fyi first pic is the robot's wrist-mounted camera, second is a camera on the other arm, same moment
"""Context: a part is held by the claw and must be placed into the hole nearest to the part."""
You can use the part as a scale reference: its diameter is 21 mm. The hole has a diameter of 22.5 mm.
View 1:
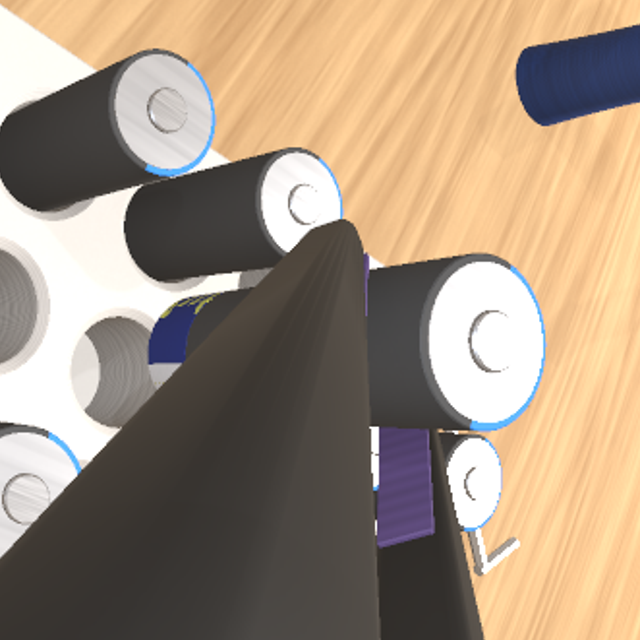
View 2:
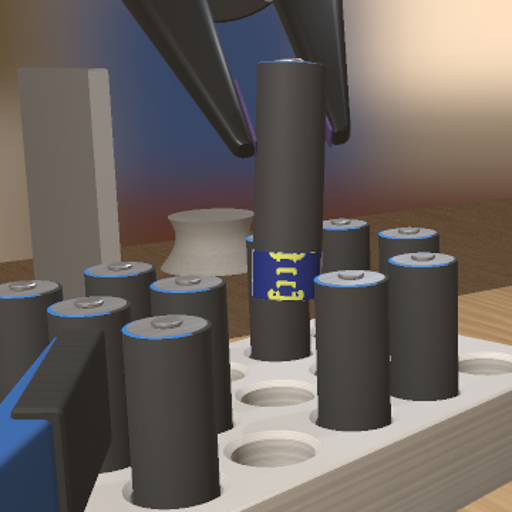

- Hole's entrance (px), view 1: (123, 372)
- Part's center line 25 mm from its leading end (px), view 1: (278, 352)
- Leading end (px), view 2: (286, 296)
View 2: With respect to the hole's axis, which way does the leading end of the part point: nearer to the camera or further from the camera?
Nearer
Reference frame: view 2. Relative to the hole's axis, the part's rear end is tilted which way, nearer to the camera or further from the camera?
Further
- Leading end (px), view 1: (200, 356)
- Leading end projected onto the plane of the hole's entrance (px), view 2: (289, 391)
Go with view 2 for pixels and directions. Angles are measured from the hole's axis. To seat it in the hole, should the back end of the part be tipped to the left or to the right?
left
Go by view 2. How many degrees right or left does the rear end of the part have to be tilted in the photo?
4° left.
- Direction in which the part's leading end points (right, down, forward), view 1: [-0.64, 0.12, 0.76]
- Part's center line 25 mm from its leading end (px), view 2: (288, 214)
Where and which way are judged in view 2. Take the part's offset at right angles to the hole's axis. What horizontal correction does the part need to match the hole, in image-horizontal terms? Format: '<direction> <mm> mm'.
left 3.8 mm
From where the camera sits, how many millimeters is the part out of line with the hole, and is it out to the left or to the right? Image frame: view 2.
3.8 mm, to the right
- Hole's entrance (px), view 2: (277, 392)
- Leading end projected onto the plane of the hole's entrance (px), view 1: (113, 356)
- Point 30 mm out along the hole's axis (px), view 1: (212, 373)
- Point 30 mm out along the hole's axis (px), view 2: (273, 298)
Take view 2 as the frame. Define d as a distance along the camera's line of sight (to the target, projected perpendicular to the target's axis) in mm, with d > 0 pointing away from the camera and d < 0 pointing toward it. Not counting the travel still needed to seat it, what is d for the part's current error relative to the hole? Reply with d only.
0.9
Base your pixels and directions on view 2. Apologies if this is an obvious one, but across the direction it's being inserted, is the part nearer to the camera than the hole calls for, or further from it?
further
